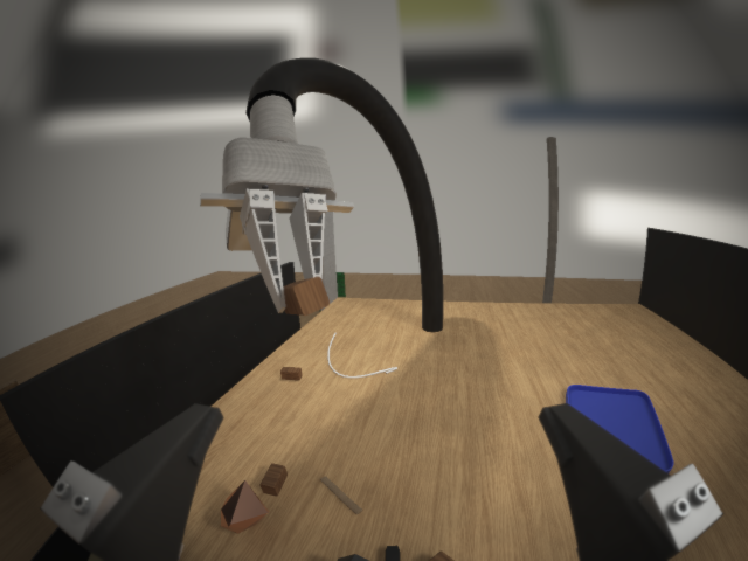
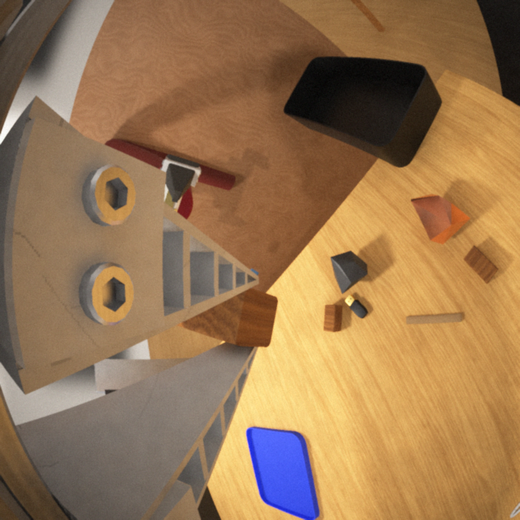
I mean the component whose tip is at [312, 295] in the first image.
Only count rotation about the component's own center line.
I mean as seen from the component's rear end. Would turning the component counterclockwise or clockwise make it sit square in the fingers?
counterclockwise
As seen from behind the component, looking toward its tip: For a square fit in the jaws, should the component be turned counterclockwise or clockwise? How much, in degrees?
17.6° counterclockwise
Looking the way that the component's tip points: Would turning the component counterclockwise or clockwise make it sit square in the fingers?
counterclockwise
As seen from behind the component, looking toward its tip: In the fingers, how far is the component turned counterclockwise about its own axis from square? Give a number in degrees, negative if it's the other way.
-17.6
